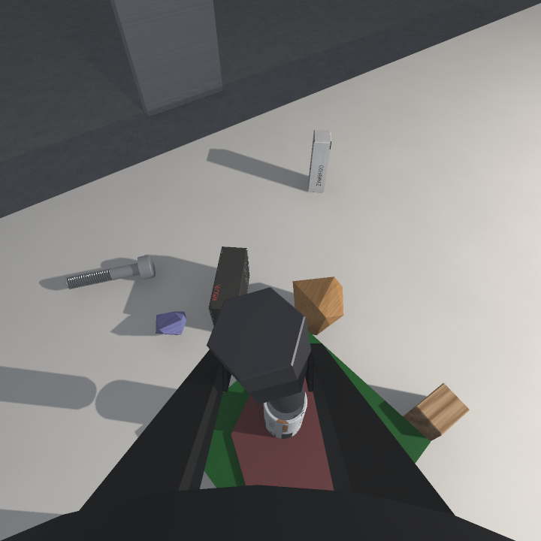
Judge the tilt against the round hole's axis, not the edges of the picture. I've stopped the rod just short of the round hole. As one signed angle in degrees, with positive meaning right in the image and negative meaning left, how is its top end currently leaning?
-8°

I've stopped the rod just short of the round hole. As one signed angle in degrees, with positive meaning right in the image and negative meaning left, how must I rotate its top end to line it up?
8°

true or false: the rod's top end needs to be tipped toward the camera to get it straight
false

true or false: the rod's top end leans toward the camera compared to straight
true

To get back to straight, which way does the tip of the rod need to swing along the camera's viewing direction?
Toward the camera
